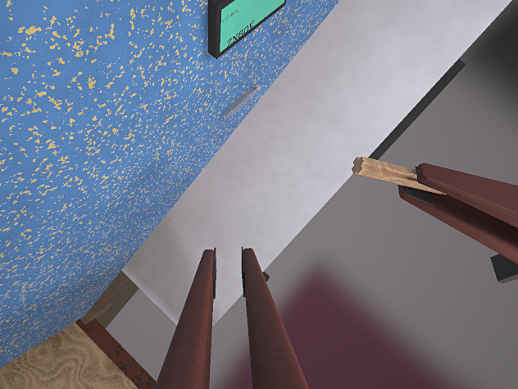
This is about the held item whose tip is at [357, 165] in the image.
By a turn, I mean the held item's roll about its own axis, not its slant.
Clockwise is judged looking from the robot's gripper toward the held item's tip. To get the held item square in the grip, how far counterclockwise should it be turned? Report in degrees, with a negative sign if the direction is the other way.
7

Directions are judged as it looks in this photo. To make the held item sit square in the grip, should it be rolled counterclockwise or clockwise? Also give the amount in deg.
Clockwise, 7°

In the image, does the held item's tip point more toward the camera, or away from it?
Toward
